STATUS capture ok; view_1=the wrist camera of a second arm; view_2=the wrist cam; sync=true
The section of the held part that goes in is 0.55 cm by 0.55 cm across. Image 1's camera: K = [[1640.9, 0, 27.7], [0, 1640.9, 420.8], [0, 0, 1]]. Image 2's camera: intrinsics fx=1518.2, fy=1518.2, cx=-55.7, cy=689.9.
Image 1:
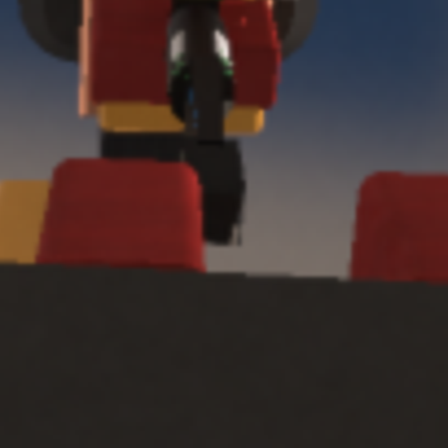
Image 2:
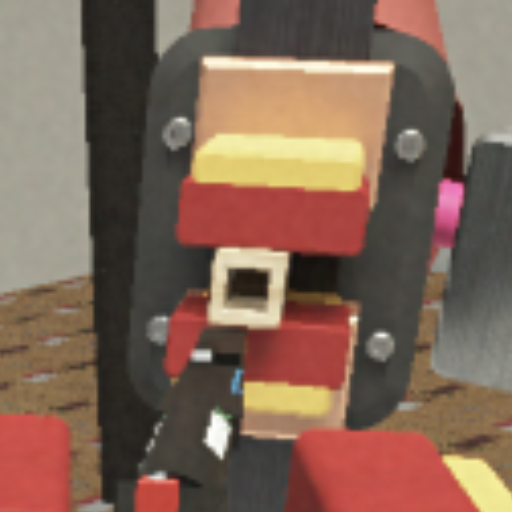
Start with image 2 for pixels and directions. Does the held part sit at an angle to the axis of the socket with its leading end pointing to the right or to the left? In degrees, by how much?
1° left

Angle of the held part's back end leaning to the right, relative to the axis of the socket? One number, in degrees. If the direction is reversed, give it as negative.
1
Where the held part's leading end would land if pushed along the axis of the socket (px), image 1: (228, 365)
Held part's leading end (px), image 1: (213, 218)
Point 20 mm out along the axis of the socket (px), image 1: (242, 266)
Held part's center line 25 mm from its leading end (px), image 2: (209, 391)
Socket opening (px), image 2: (246, 290)
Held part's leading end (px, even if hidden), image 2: (223, 348)

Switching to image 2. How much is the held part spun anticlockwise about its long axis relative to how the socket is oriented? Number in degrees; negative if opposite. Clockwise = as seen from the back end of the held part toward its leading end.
1
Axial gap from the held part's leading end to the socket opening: 33.7 mm
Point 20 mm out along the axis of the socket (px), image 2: (236, 314)
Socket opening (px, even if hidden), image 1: (255, 361)

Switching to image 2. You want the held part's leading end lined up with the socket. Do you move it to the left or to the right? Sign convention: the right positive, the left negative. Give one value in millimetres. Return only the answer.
0.5

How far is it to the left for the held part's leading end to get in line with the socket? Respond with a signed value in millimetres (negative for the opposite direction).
-0.5
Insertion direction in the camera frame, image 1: [-0.07, 0.42, -0.90]
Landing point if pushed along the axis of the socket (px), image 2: (242, 303)
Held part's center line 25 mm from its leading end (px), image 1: (205, 139)

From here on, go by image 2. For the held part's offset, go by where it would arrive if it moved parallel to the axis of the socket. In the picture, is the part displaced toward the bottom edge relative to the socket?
Yes
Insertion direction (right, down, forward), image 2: [0.24, -0.39, 0.89]
